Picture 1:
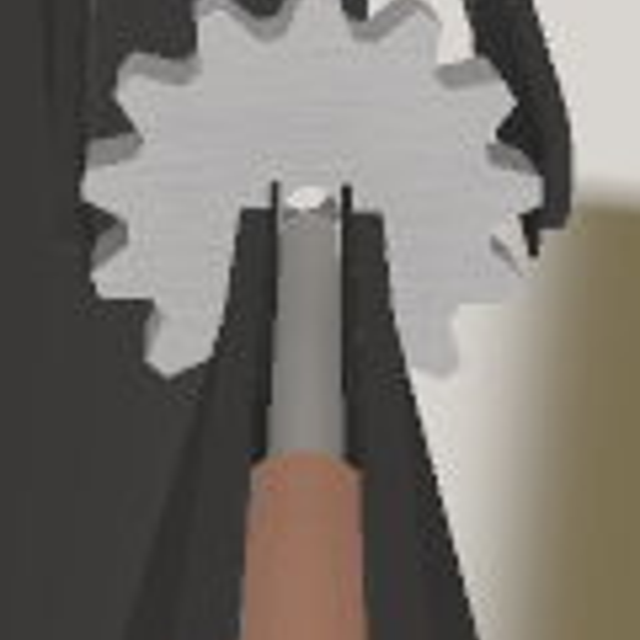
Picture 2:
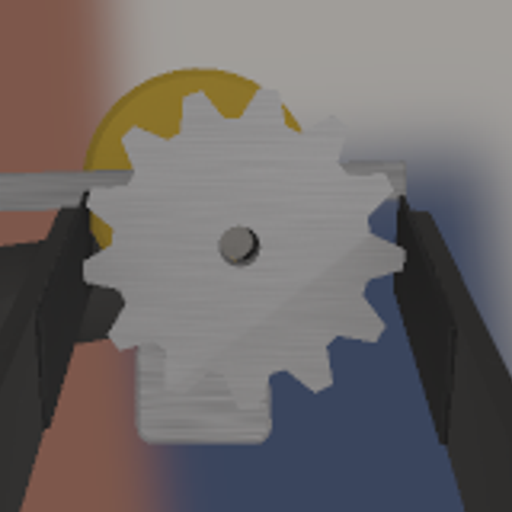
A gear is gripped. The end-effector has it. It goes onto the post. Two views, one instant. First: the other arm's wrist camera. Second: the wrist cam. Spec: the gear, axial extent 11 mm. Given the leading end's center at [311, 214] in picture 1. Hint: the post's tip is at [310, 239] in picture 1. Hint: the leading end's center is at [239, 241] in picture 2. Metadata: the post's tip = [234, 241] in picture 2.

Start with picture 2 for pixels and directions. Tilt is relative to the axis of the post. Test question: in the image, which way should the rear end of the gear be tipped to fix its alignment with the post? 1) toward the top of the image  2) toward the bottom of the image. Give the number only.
2
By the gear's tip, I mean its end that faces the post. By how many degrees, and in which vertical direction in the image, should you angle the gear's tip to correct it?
4° up
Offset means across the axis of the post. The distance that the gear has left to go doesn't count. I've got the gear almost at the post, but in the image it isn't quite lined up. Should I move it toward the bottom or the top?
bottom
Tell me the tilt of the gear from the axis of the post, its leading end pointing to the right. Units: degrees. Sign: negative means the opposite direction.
+5
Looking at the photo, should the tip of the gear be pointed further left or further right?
It should be pointed further left.
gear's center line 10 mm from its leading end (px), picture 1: [304, 186]
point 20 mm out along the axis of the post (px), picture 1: [311, 170]
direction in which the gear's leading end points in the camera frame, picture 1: [-0.01, 0.28, -0.96]
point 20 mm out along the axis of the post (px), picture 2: [245, 258]
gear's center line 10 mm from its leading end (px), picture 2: [239, 246]
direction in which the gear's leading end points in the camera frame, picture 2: [0.12, 0.04, 0.99]
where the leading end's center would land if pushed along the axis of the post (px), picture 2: [234, 234]
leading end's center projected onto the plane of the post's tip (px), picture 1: [310, 250]
